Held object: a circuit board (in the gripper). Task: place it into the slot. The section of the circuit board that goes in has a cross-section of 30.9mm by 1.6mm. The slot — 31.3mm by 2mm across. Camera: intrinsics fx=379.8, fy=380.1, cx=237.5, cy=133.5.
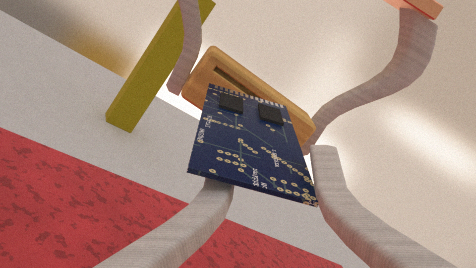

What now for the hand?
Tilt the circuit board's back end 3 degrees to the right, pivoting on its tip. Turn it 19 degrees clockwise, as seen from its back end. Then slide it straight in.

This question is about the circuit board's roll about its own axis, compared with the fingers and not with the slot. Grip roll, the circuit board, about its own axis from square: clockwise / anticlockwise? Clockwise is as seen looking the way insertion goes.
Clockwise
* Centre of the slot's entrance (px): (246, 91)
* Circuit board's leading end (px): (247, 96)
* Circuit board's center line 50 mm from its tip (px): (251, 154)
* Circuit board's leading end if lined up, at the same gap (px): (247, 96)
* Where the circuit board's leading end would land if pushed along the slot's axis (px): (246, 91)
